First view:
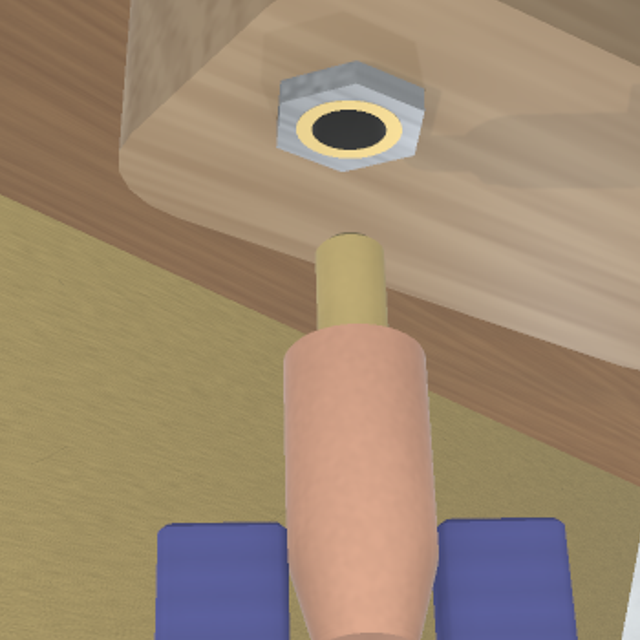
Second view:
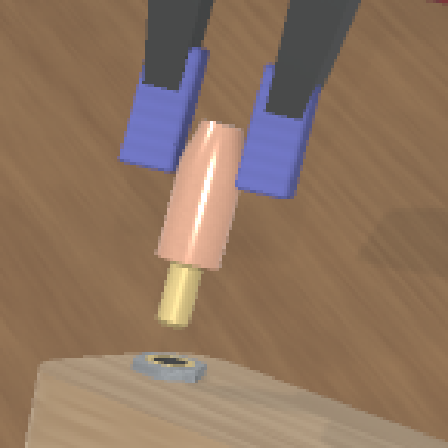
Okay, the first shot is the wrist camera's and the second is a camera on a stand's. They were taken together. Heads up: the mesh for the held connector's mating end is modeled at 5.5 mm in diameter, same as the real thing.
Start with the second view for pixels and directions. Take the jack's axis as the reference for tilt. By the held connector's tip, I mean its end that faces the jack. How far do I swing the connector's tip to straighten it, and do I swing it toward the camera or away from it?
7°, away from the camera
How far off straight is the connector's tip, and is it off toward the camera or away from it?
7°, toward the camera
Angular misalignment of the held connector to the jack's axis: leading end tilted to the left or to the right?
Left
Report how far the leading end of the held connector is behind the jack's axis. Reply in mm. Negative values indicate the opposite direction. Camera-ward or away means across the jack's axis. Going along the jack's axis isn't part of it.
-5.7
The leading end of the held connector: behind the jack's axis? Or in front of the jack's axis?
In front
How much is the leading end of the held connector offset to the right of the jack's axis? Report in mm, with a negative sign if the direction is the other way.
-0.9
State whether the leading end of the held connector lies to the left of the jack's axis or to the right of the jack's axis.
Left
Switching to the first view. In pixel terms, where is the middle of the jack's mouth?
(349, 129)
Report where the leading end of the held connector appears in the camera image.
(349, 246)
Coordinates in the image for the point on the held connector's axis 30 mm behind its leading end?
(364, 590)
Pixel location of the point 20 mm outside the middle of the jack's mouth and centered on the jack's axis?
(345, 362)
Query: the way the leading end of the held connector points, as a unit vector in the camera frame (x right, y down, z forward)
[-0.03, -0.86, 0.51]
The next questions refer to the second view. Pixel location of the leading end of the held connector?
(171, 325)
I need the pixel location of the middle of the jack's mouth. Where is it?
(170, 361)
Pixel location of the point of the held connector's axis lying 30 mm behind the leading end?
(215, 151)
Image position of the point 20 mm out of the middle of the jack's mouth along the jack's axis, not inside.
(191, 245)
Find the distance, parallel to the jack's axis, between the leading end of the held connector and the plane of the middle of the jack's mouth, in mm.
7.2 mm
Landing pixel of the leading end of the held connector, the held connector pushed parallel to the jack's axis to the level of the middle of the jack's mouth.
(163, 367)
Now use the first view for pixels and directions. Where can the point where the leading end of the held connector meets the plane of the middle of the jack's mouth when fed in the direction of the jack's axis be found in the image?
(350, 168)
